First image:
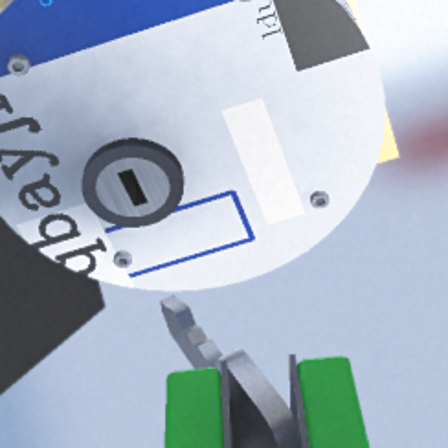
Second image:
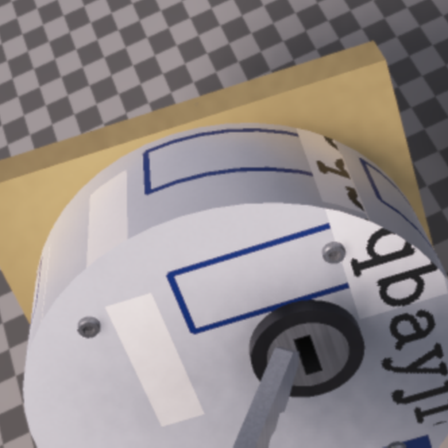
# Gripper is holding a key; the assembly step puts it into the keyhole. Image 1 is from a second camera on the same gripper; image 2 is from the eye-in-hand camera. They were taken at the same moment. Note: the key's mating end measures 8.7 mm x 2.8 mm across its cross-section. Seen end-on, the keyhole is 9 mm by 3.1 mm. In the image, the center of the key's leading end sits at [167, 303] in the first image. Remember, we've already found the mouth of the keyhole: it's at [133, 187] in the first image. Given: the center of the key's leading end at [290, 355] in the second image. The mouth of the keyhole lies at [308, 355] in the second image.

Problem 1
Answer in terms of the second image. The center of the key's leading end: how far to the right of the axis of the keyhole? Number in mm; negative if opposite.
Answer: -2.9
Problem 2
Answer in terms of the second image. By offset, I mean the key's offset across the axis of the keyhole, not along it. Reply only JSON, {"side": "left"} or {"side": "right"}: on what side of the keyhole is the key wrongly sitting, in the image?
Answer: {"side": "left"}
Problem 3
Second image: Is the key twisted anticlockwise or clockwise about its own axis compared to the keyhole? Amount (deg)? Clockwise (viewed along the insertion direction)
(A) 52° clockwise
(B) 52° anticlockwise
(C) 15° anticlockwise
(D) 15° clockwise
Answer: D
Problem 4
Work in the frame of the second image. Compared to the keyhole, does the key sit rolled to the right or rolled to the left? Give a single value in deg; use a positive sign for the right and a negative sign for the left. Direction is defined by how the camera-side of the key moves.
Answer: 15
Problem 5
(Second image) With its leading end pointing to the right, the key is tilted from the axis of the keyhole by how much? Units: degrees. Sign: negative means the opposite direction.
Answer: 28
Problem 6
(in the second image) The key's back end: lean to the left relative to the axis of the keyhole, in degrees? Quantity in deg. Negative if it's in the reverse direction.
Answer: 28
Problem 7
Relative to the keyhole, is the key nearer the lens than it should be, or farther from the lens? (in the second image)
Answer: Nearer
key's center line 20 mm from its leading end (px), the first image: [218, 374]
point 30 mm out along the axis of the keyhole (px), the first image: [119, 306]
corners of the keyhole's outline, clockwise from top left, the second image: [292, 339], [310, 334], [322, 370], [306, 375]
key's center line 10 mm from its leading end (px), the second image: [269, 406]
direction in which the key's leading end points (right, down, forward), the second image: [0.39, -0.47, 0.79]
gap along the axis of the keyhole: 15.4 mm
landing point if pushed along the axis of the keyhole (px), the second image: [274, 288]
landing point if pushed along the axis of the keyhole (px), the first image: [169, 245]
